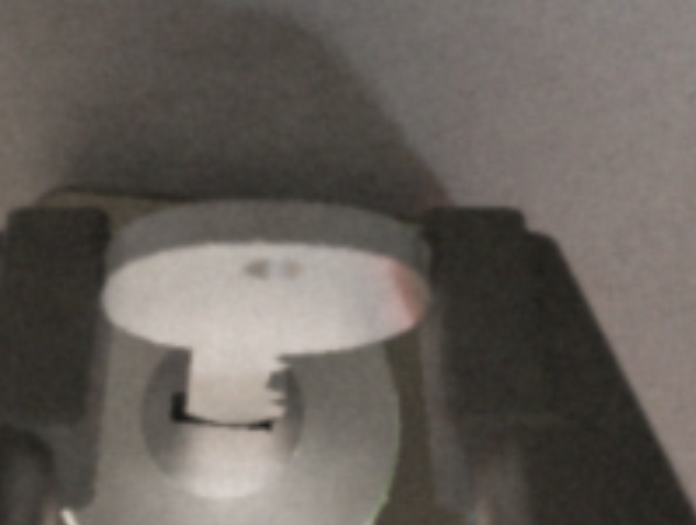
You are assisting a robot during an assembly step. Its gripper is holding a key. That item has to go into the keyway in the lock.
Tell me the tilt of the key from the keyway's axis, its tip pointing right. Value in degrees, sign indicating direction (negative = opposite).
-4
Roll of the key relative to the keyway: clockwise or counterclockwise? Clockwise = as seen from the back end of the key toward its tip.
counterclockwise
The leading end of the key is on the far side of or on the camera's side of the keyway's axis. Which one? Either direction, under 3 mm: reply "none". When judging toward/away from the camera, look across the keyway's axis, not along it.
none
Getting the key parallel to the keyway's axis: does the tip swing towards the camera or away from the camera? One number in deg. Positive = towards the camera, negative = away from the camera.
1
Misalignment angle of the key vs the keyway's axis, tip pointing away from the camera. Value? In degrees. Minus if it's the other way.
1
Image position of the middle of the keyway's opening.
(222, 411)
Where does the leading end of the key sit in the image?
(233, 412)
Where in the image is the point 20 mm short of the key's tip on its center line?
(251, 341)
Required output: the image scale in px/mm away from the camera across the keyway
11.8
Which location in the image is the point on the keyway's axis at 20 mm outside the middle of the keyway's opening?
(221, 335)
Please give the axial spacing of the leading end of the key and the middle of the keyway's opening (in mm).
0.2
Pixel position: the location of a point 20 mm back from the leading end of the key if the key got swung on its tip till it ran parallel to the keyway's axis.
(233, 336)
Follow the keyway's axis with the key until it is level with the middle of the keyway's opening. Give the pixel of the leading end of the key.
(233, 413)
